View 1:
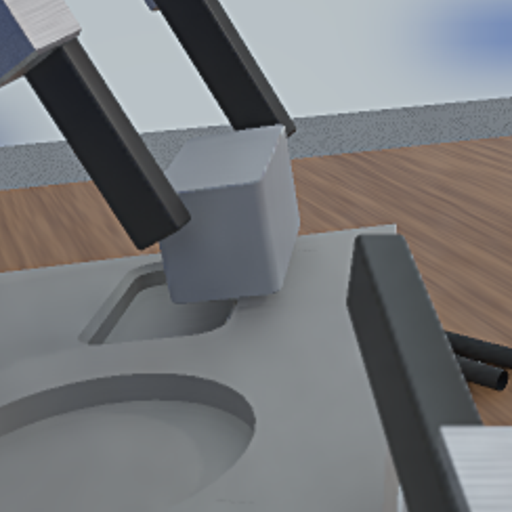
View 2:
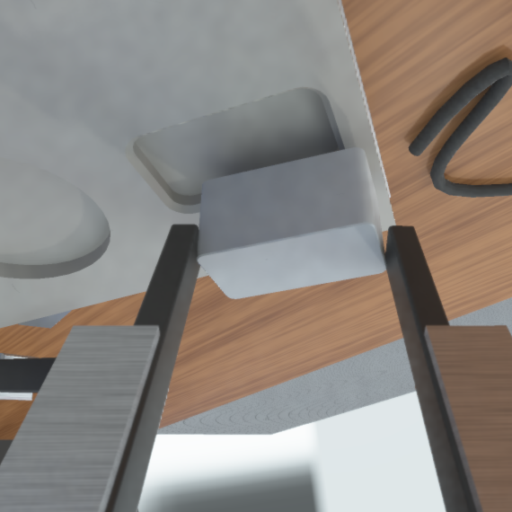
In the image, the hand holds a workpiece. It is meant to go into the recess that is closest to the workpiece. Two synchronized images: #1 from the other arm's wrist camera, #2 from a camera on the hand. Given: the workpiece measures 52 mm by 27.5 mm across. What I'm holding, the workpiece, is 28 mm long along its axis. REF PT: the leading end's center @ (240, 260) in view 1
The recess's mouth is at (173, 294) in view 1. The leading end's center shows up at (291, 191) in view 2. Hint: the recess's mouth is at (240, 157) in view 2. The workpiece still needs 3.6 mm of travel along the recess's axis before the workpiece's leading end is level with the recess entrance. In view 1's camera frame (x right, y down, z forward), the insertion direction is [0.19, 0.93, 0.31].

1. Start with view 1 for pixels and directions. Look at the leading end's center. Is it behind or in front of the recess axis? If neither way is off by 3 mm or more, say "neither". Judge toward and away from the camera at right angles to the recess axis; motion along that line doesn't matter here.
Behind
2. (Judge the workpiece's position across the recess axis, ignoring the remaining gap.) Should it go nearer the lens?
Yes
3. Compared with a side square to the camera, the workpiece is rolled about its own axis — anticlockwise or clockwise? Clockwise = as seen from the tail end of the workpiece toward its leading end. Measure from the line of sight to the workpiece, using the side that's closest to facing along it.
Clockwise
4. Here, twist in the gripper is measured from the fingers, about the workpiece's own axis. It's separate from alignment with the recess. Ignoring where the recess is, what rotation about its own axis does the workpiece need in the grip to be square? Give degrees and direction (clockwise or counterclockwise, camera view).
17° clockwise
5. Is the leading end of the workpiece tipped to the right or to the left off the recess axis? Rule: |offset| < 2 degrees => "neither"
neither
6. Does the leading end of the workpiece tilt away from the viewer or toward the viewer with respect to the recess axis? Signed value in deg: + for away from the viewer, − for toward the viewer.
+3
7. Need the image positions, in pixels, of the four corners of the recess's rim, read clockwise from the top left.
(137, 266), (252, 252), (217, 329), (79, 343)
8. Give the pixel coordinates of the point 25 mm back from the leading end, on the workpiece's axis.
(223, 169)
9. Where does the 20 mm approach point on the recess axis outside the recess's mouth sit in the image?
(158, 220)
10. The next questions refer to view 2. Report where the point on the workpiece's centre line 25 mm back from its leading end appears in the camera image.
(294, 256)
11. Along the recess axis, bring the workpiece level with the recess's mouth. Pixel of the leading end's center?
(290, 182)
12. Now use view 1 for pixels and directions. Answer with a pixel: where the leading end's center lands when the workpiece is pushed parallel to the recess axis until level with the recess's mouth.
(242, 273)
